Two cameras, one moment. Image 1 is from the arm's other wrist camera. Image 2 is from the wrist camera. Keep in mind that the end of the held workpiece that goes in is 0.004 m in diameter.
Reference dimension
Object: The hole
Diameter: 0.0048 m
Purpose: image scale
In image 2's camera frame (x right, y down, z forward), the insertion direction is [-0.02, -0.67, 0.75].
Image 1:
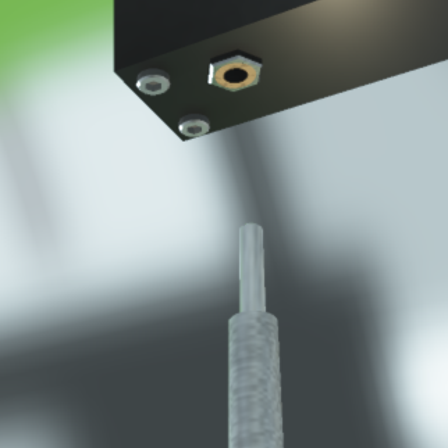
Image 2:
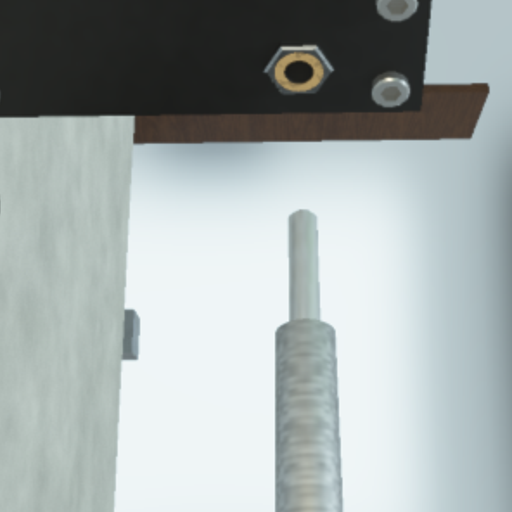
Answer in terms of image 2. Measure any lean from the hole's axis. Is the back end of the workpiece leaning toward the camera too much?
No

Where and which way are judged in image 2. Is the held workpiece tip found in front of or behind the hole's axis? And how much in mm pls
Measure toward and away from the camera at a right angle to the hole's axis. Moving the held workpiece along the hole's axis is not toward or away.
in front, 0.5 mm
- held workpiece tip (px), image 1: (250,227)
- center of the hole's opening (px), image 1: (235,75)
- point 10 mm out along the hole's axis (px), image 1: (239,119)
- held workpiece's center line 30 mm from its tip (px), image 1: (254,395)
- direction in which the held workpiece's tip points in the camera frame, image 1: [-0.02, -0.77, 0.63]
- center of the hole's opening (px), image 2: (298,72)
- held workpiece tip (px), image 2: (302,215)
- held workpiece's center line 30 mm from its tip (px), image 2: (307,425)
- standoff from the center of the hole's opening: 31.9 mm
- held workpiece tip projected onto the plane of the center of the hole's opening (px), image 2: (298,69)
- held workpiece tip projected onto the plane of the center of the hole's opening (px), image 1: (237,76)
